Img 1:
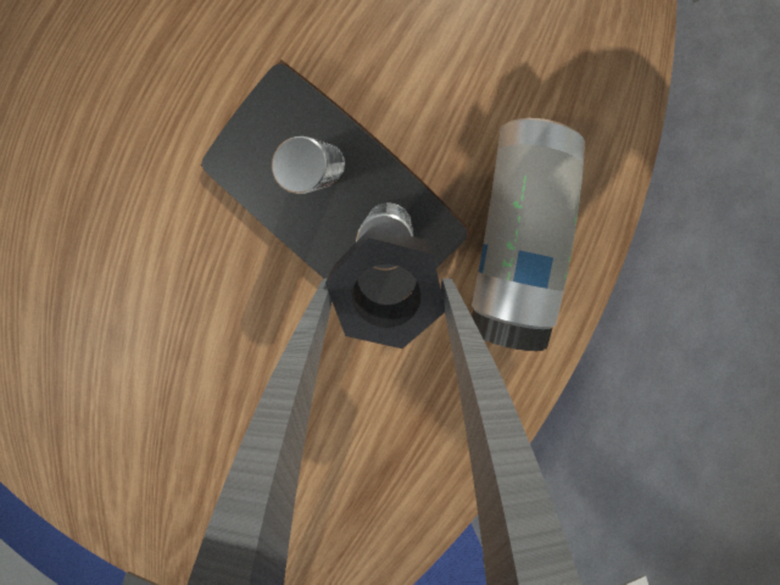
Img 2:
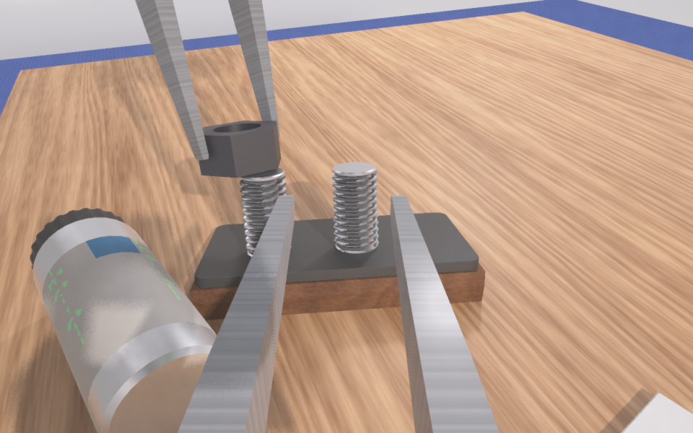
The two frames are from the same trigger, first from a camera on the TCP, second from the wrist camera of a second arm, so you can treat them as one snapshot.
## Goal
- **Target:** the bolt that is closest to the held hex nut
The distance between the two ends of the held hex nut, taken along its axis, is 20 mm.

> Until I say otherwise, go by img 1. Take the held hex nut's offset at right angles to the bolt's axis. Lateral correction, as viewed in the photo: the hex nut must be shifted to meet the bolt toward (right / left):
Left
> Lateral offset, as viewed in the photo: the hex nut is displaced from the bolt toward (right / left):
Right
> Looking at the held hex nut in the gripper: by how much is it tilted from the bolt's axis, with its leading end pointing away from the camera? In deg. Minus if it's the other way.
-1
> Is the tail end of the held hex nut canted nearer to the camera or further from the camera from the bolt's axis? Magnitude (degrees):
further, 1°
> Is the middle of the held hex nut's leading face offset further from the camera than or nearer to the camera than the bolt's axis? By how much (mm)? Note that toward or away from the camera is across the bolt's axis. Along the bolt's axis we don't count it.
further, 14.0 mm
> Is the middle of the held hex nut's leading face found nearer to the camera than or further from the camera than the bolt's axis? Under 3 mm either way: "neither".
further
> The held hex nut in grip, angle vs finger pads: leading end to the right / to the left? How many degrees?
0°
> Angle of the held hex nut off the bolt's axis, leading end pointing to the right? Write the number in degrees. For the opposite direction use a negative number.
-2
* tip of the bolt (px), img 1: [384, 242]
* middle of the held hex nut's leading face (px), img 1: [387, 277]
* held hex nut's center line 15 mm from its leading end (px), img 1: [386, 291]
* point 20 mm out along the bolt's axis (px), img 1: [382, 255]
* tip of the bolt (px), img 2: [261, 172]
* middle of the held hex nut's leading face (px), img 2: [242, 166]
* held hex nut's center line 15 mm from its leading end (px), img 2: [238, 138]
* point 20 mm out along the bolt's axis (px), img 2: [258, 132]
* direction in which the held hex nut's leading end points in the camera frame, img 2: [0.07, 0.94, 0.34]
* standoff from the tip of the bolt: 0.9 mm
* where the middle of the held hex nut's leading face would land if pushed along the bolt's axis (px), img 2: [243, 168]
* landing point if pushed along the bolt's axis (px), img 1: [387, 276]
